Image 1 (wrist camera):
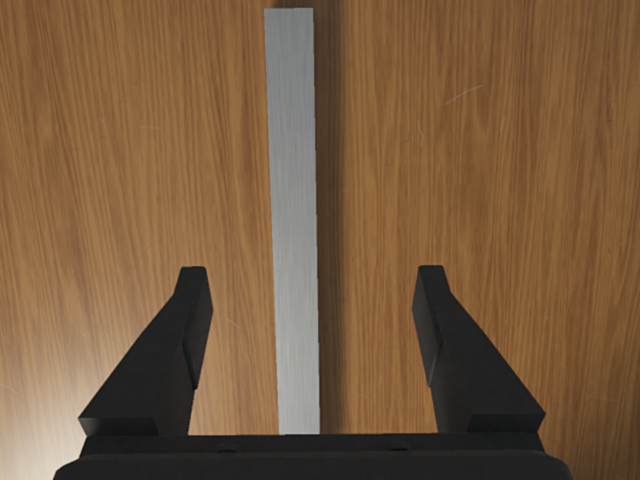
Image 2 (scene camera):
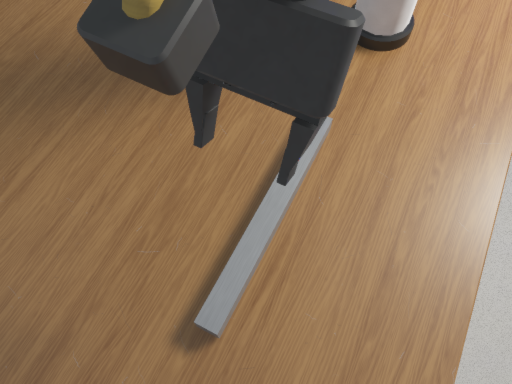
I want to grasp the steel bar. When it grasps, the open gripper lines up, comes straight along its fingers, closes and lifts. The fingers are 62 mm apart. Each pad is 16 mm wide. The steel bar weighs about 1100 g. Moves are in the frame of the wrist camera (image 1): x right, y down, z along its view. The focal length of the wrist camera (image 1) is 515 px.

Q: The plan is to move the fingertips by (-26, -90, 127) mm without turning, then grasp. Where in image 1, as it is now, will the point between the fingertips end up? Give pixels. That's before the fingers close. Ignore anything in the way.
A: (268, 104)

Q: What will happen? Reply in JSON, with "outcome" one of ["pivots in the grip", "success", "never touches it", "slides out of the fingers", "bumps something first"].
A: {"outcome": "pivots in the grip"}

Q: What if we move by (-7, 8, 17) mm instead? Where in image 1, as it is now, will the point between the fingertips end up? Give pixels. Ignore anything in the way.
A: (293, 307)

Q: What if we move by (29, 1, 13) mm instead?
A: (400, 287)
